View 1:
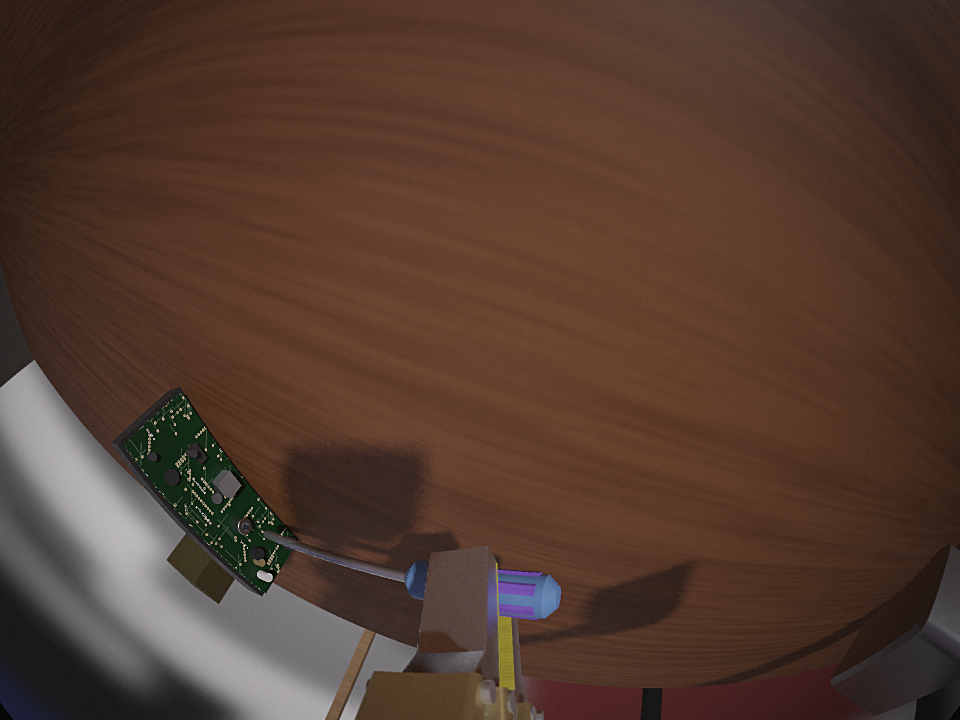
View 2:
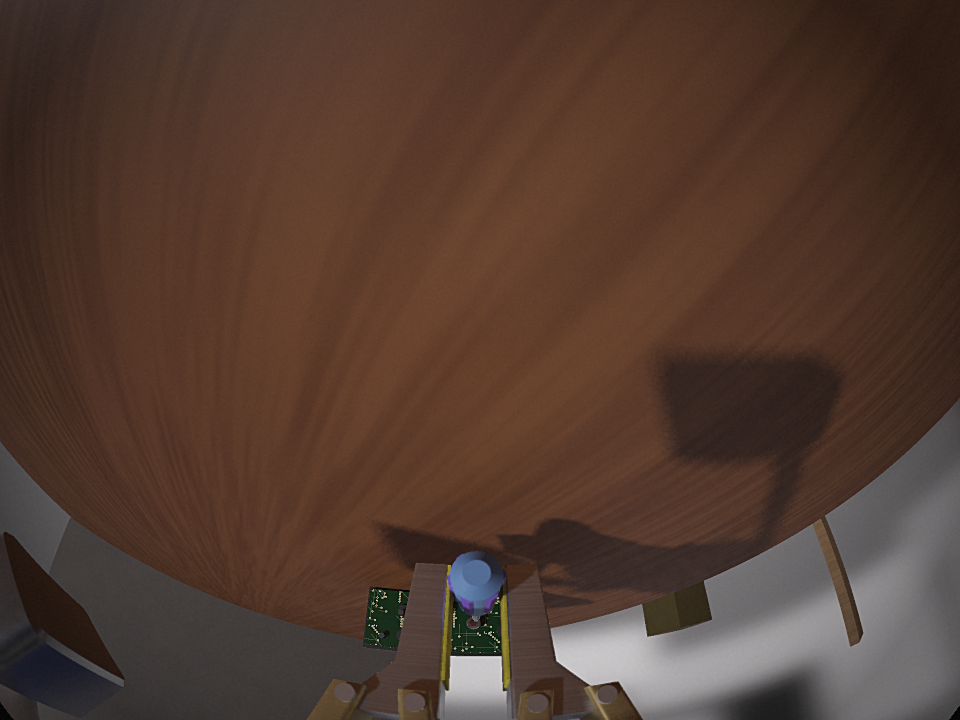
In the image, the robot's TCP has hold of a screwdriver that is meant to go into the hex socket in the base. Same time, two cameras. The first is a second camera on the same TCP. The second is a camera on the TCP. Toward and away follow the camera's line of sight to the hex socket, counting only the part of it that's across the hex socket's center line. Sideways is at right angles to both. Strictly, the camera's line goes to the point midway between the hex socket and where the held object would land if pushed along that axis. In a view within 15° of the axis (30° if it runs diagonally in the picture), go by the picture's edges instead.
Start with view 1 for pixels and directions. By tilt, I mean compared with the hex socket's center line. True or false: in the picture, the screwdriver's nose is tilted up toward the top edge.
True
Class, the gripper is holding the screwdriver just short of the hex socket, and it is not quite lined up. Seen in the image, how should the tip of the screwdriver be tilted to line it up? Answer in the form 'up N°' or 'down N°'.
down 3.1°
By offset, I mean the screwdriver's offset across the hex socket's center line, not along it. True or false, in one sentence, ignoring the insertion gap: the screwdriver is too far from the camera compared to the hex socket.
True, it is too far from the camera.
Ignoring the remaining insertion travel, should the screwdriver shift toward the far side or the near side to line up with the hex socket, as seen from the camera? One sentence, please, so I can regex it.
It should shift toward the near side.
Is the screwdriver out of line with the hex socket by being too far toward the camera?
No
